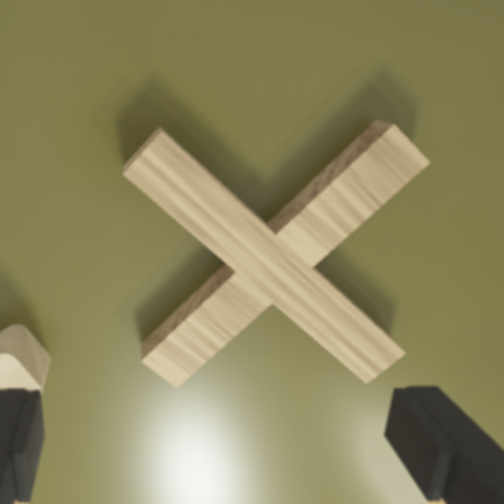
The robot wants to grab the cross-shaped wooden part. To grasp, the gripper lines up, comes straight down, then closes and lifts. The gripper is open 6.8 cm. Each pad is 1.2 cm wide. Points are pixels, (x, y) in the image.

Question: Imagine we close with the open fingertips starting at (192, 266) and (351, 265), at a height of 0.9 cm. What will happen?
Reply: It's held firmly, and lifts cleanly.
